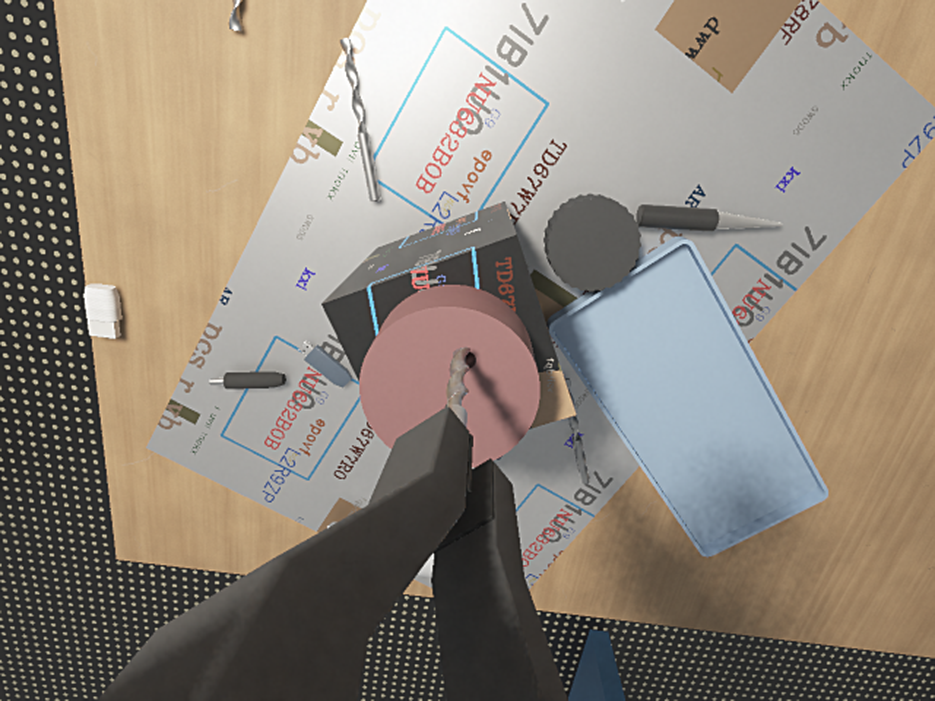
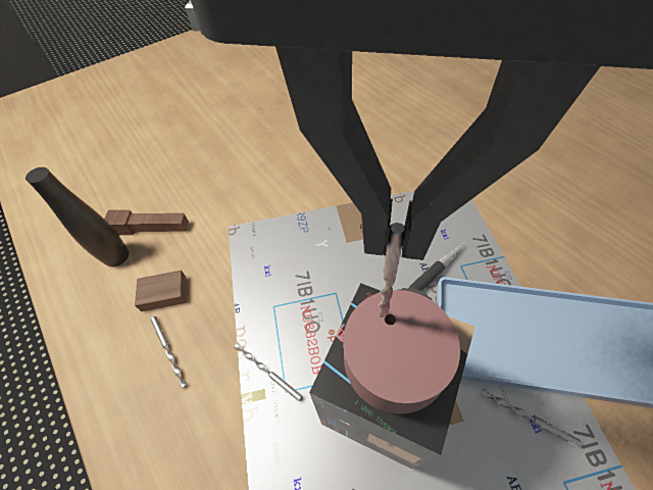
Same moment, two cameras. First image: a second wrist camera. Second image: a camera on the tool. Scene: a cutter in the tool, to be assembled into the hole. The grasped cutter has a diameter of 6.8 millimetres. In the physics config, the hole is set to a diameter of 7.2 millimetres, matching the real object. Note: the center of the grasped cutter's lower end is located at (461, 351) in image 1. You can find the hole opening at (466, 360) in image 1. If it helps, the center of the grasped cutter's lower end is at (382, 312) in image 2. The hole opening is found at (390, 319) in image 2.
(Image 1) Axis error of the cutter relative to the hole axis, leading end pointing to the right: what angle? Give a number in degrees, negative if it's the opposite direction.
0
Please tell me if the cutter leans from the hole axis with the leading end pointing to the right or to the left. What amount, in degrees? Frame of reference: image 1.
0°
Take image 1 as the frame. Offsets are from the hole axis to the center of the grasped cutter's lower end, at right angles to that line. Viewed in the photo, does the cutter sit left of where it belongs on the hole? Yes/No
Yes
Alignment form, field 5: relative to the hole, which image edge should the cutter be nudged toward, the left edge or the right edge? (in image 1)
Right edge
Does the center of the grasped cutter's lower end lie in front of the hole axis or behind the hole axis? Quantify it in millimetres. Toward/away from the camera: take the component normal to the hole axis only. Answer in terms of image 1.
5 mm in front
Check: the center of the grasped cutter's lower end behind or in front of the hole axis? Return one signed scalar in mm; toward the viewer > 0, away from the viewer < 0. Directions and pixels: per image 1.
5
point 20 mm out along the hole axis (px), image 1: (464, 383)
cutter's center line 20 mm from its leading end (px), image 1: (459, 374)
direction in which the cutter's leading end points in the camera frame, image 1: [-0.01, -0.37, 0.93]
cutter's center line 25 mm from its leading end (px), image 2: (386, 293)
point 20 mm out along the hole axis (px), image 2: (393, 305)
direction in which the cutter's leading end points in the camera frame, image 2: [0.02, 0.55, 0.83]
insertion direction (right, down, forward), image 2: [0.02, 0.55, 0.83]
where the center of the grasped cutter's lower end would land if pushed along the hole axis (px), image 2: (382, 315)
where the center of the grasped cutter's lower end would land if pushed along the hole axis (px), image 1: (462, 347)
